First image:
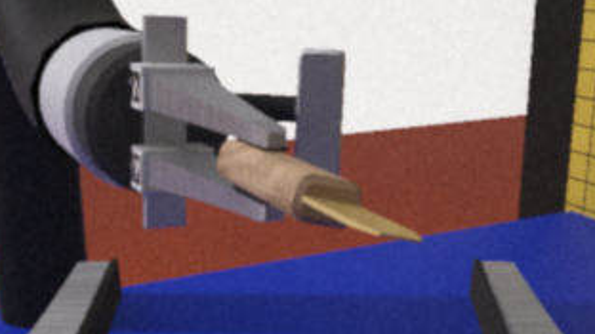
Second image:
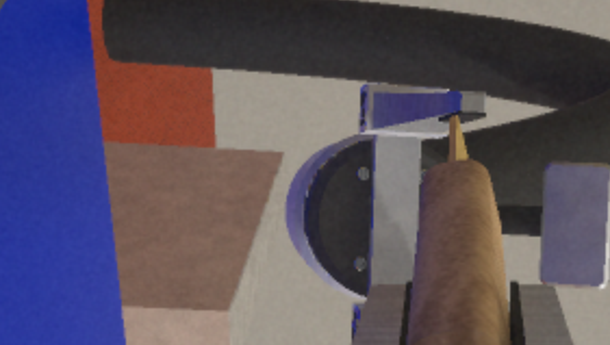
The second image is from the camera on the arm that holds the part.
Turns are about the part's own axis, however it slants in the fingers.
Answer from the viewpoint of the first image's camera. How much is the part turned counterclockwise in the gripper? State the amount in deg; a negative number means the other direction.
-13
